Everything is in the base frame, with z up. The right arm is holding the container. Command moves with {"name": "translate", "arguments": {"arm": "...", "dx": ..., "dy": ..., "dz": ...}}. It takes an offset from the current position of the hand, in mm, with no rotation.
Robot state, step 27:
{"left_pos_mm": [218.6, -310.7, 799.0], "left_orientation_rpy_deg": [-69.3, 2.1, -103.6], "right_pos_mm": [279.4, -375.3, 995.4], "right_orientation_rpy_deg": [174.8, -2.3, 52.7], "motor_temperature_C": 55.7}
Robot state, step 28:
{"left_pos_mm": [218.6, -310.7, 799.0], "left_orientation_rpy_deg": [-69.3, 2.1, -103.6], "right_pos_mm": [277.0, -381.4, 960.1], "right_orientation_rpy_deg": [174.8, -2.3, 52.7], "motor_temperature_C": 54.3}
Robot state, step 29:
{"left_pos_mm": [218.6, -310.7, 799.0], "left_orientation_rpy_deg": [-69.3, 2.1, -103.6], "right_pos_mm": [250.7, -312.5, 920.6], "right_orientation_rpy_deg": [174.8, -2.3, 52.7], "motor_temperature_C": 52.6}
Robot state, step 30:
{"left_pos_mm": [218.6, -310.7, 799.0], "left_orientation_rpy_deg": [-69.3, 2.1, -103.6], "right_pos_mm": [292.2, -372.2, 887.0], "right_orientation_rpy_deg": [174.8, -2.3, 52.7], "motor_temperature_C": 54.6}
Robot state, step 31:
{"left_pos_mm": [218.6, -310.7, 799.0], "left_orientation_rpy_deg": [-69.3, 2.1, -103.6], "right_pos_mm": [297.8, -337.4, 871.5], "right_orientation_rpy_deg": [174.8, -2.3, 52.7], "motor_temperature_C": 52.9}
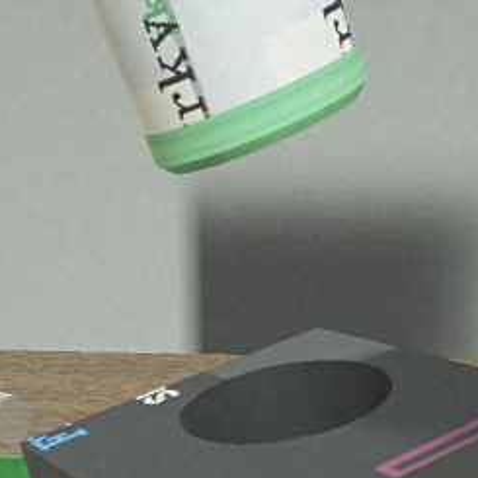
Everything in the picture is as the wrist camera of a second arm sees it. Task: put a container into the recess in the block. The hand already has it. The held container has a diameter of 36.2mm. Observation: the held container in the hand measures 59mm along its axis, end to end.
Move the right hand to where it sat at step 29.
{"name": "translate", "arguments": {"arm": "right", "dx": -47.1, "dy": 24.9, "dz": 49.1}}

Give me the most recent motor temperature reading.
52.9 C

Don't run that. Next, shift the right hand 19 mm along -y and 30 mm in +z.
{"name": "translate", "arguments": {"arm": "right", "dx": 0.0, "dy": -19.0, "dz": 30.0}}
